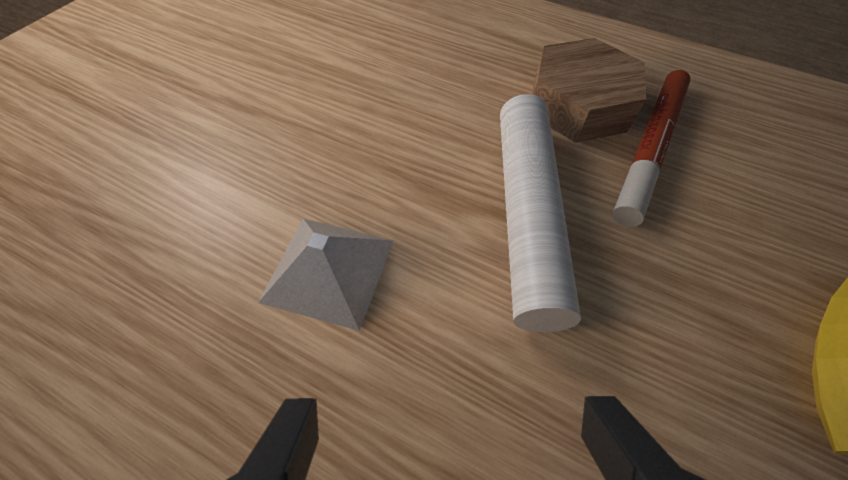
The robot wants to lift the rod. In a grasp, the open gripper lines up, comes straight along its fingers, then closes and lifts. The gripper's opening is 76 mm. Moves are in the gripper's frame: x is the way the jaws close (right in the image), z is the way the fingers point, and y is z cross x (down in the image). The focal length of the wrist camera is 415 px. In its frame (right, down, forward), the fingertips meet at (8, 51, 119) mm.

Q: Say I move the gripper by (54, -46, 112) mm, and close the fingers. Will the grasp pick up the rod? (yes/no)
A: yes
